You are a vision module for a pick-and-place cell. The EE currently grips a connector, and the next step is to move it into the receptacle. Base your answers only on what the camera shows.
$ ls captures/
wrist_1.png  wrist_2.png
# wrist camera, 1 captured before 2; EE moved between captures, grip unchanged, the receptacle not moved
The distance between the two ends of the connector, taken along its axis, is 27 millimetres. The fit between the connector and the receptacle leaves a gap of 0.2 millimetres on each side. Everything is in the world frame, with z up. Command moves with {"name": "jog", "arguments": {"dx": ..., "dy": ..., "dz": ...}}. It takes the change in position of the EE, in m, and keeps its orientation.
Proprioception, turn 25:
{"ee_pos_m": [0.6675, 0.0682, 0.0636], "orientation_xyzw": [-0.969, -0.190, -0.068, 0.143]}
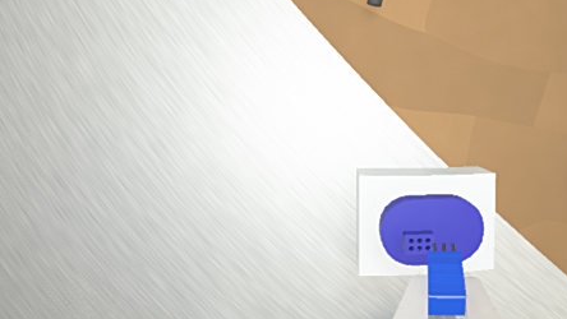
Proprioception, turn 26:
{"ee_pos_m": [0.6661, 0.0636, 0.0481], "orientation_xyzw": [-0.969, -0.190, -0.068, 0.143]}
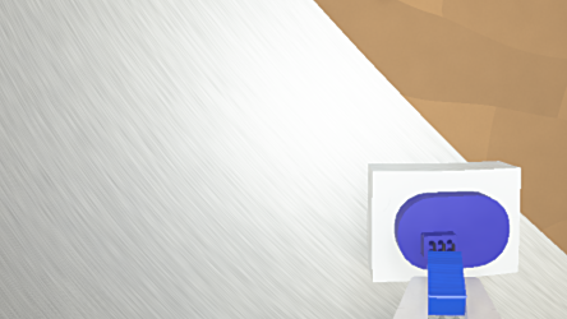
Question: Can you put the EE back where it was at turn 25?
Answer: {"name": "jog", "arguments": {"dx": 0.0014, "dy": 0.0046, "dz": 0.0155}}
